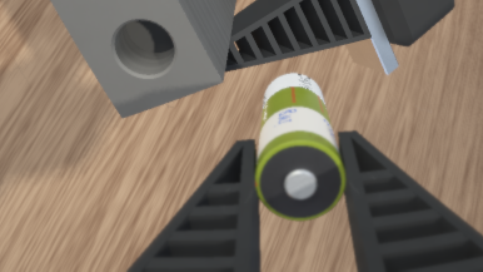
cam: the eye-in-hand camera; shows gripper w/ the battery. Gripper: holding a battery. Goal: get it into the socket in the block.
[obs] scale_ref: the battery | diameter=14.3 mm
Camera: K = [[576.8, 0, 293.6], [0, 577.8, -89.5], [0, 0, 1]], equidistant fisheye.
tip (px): [293, 101]
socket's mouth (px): [143, 49]
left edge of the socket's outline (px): [114, 43]
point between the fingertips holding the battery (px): [297, 152]
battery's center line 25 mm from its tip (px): [296, 134]
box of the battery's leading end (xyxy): [263, 73, 323, 129]
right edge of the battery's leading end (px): [322, 106]
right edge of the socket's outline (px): [173, 55]
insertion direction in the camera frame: [-0.03, -0.24, 0.97]
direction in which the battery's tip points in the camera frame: [-0.02, 0.06, 1.00]
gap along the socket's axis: 4.3 mm
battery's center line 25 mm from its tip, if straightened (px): [297, 166]
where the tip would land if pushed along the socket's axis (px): [292, 92]
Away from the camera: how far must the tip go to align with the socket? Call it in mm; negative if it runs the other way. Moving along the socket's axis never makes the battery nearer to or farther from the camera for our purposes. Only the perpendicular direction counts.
-4.2
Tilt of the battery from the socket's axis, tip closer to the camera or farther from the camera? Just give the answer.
farther
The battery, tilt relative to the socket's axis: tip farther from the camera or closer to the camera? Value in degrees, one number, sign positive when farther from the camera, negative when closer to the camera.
17
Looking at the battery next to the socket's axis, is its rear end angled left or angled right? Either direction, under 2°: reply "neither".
left
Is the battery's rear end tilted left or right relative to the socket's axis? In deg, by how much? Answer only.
4° left
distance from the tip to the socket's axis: 38.0 mm
